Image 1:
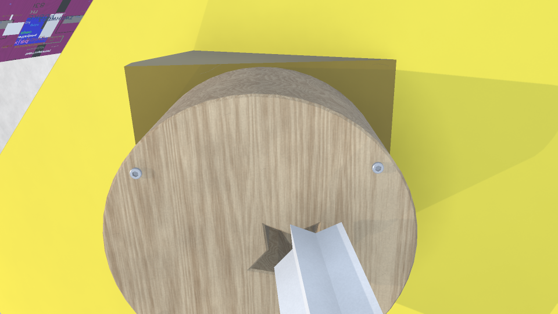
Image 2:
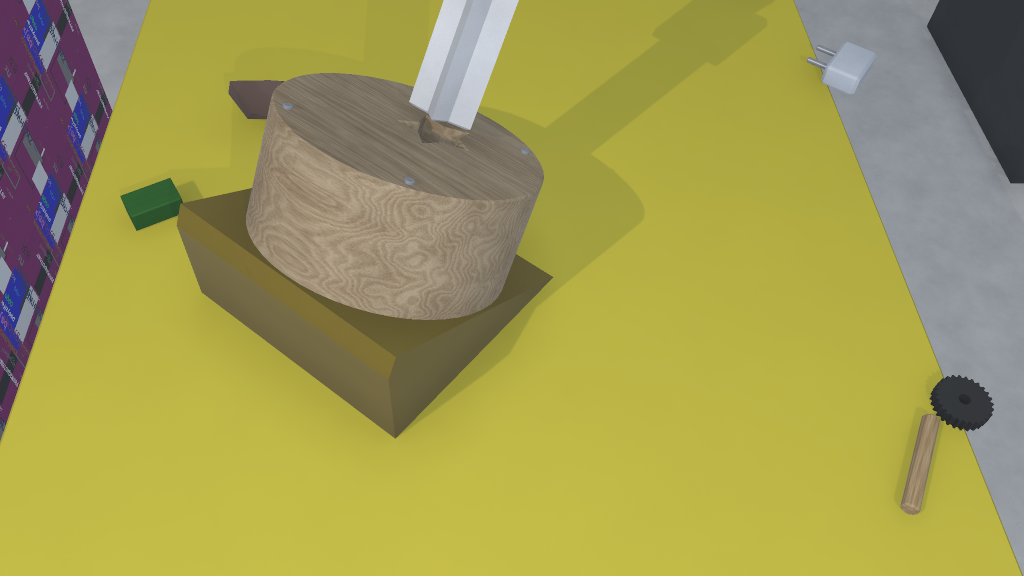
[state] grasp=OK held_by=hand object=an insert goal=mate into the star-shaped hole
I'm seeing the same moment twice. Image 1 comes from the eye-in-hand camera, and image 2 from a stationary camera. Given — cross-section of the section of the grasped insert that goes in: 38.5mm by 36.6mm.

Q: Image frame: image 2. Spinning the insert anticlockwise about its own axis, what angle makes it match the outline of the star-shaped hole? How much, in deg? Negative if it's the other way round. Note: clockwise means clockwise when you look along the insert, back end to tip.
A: +1

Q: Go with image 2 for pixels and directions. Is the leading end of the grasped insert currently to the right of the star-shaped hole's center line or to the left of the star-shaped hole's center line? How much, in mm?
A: right, 0.4 mm

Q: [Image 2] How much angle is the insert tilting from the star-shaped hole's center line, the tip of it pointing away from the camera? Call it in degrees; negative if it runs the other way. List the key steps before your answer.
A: If it were straight, the insert would be seen about 71° from end-on
It's seen about 75° from end-on
Its back end leans 75 - 71 = 4° further from the camera, so its tip points nearer to the camera
Answer: -4

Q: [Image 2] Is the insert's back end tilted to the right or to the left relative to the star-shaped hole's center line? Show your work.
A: Tip at (442, 116)
50 mm back along its center line: (472, 31)
If it were straight, that would be at (468, 31)
The difference has a component of 3.7 px to the right
At about 1.85 px/mm, that's 3.7 / 1.85 = 2.0 mm
Its back end leans asin(2.0 / 50) = 2° that way, so its tip points to the left
Answer: right

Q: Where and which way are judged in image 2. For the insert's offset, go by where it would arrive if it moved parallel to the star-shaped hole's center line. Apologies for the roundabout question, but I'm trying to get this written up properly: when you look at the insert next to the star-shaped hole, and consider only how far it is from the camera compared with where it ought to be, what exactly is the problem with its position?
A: It's too far from the camera

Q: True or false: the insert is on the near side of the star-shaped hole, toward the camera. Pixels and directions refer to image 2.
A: False
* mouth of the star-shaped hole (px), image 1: (292, 257)
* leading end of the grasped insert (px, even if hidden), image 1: (314, 252)
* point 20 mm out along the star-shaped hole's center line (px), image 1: (293, 282)
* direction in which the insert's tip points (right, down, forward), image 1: [-0.09, -0.35, 0.93]
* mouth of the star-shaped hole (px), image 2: (436, 132)
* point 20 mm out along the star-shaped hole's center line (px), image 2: (447, 99)
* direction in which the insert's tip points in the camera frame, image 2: [-0.36, 0.85, 0.39]
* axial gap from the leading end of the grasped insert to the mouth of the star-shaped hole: 5.8 mm
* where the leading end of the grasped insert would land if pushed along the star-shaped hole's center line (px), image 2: (439, 125)
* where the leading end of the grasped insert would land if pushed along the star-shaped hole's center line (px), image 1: (313, 245)
